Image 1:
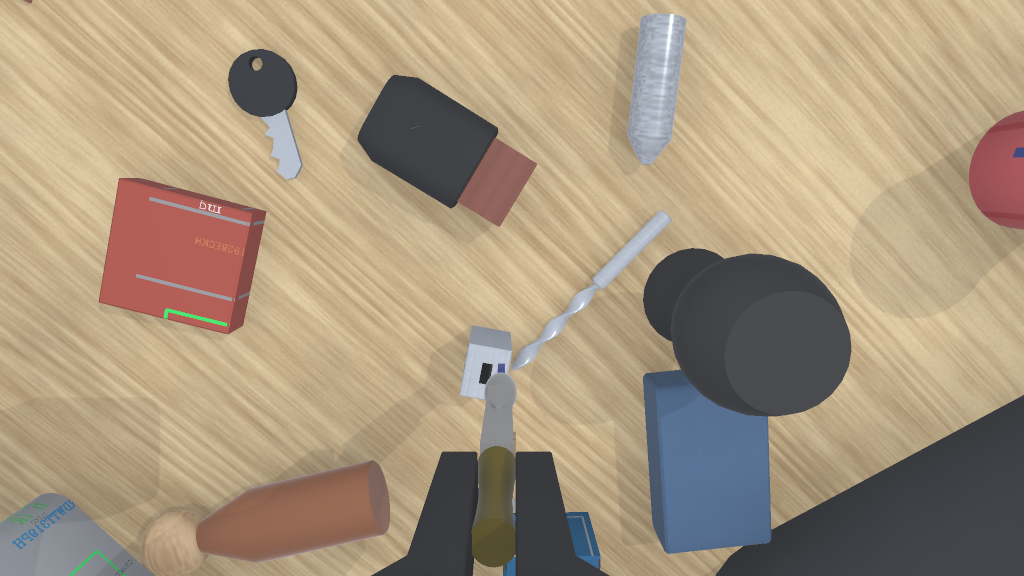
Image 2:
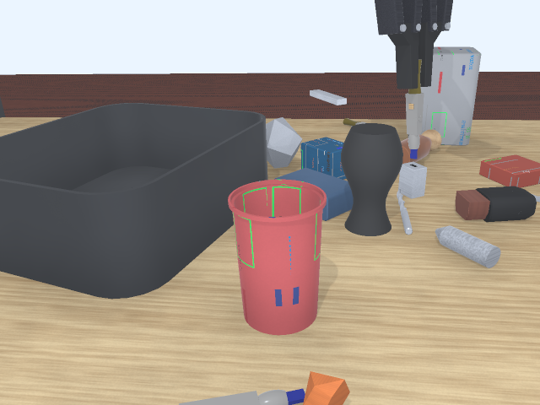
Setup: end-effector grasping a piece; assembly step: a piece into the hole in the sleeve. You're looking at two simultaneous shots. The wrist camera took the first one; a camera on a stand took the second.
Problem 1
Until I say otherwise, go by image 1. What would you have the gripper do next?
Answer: Swing the piece's tail end 7° nearer to the camera, pivoting on its leading end. Twist it 11° clockwise, as seen from its tail end. Move the piece 4 mm to the left and 3 mm further from the camera. Then push it straight in.
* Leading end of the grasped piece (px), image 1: [501, 371]
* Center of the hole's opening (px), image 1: [485, 373]
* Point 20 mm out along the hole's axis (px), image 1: [484, 397]
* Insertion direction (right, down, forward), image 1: [-0.03, -0.17, 0.98]
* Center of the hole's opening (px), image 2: [413, 165]
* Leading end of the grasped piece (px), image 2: [413, 158]
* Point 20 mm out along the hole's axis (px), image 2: [416, 140]
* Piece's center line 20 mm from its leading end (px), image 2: [414, 131]
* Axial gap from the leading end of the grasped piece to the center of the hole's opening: 7 mm
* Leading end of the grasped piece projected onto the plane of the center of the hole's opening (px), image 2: [412, 167]
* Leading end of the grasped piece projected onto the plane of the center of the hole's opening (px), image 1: [501, 364]
